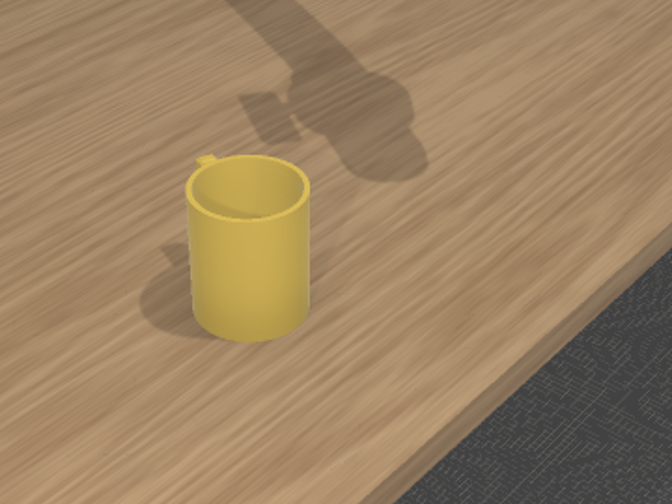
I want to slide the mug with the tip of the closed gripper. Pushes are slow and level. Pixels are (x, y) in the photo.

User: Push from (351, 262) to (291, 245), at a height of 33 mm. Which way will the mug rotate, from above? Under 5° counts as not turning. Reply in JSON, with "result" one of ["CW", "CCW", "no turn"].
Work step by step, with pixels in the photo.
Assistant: In the photo, it goes mostly left.
The center of mass is at (245, 250). Projected to the push's height, it's at (245, 257).
The push's line passes above the center of mass.
Pushing left, above the center of mass, turns it counterclockwise.
Answer: {"result": "CCW"}
